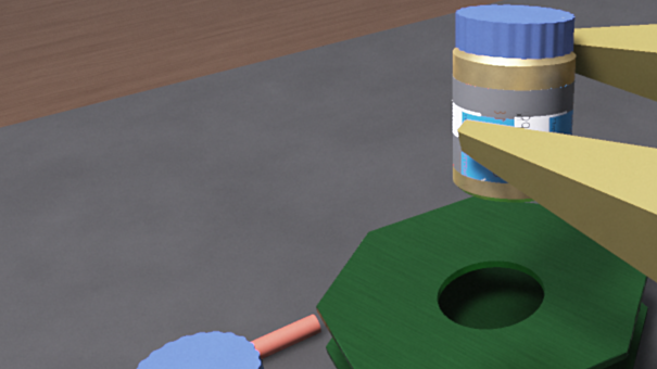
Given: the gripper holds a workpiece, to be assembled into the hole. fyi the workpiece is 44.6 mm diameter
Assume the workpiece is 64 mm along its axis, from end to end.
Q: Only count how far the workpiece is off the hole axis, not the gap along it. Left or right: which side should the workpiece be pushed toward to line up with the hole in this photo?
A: left

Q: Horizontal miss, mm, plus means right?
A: 12 mm

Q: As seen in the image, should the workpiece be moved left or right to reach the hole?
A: Left

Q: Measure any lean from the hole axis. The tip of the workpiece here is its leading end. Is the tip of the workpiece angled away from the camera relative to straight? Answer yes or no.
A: no

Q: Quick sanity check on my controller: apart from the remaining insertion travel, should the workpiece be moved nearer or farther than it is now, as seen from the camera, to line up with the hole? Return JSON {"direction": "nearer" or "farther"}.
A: {"direction": "farther"}

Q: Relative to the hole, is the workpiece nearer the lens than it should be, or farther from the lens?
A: Nearer

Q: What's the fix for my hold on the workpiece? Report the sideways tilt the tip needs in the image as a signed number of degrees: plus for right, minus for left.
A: 5°

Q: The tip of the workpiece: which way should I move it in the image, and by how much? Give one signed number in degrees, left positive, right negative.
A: -5°
